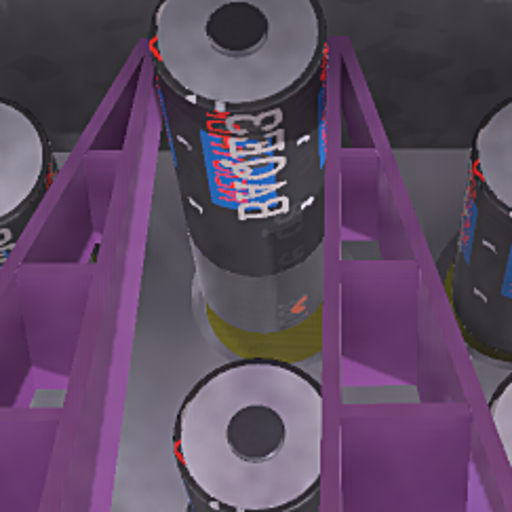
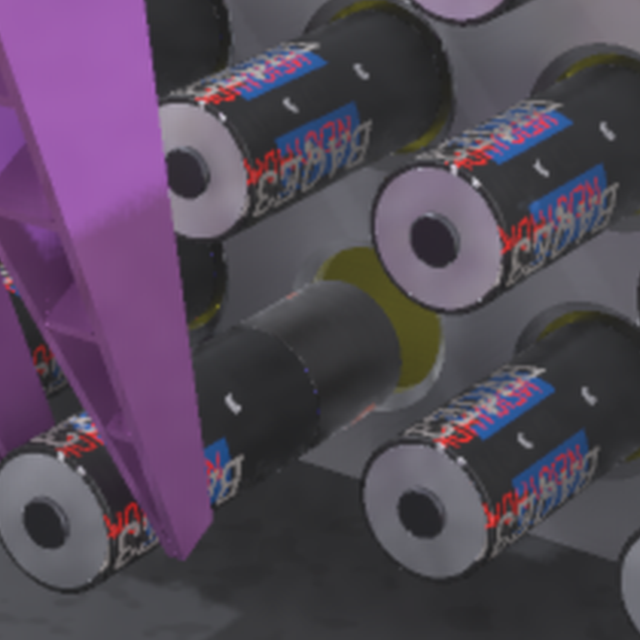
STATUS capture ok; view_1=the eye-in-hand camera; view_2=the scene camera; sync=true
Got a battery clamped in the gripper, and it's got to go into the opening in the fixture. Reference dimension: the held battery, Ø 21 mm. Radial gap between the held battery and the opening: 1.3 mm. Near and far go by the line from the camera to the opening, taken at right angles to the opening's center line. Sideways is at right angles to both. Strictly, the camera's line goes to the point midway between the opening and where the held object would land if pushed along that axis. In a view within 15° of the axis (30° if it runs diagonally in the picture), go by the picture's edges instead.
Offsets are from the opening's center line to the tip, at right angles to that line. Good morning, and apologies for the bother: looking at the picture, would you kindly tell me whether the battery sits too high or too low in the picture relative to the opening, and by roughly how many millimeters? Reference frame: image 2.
Too low, by 1 mm
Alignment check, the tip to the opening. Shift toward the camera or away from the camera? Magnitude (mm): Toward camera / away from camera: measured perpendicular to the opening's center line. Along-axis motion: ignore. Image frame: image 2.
Away, 1 mm
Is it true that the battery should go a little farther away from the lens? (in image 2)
Yes
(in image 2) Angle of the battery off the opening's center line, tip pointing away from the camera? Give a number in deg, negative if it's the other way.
0
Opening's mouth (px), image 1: (276, 292)
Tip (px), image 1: (265, 271)
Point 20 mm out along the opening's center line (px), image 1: (270, 241)
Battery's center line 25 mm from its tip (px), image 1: (257, 201)
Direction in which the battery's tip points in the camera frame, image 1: [-0.01, 0.41, 0.91]
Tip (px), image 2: (343, 345)
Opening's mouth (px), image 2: (366, 325)
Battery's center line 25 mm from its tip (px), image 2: (247, 403)
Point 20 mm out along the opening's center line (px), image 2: (292, 369)
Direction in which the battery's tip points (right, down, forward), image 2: [0.54, -0.30, 0.78]
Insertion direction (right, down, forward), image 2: [0.54, -0.30, 0.79]
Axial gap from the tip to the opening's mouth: 9 mm
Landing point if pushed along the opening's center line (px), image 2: (374, 327)
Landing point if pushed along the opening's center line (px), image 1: (267, 292)
